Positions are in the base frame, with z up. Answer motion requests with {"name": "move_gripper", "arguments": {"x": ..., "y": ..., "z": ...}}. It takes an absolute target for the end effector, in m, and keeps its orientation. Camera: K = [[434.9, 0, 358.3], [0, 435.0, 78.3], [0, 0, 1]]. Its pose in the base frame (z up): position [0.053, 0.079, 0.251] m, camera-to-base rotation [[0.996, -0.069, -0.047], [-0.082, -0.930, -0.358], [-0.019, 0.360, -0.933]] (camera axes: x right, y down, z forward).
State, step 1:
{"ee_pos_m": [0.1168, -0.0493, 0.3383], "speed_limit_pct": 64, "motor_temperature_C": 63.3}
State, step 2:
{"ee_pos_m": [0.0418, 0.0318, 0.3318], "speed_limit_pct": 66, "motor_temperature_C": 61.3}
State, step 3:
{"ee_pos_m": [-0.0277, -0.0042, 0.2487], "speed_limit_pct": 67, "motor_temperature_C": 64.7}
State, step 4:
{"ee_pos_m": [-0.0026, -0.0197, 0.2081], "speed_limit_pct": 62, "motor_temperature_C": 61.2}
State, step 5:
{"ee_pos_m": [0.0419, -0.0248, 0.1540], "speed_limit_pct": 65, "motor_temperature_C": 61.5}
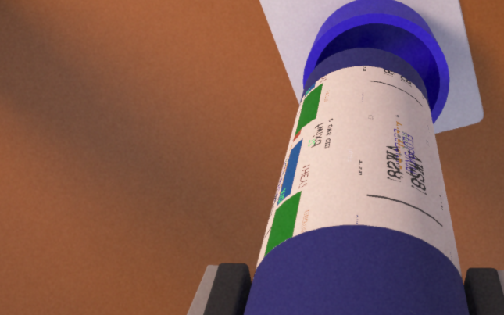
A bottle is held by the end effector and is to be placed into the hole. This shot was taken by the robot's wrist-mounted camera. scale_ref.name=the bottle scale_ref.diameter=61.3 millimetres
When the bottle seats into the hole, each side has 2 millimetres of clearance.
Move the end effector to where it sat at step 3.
{"name": "move_gripper", "arguments": {"x": -0.0277, "y": -0.0042, "z": 0.2487}}
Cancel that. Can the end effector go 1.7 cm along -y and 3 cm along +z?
{"name": "move_gripper", "arguments": {"x": 0.0419, "y": -0.0418, "z": 0.1840}}
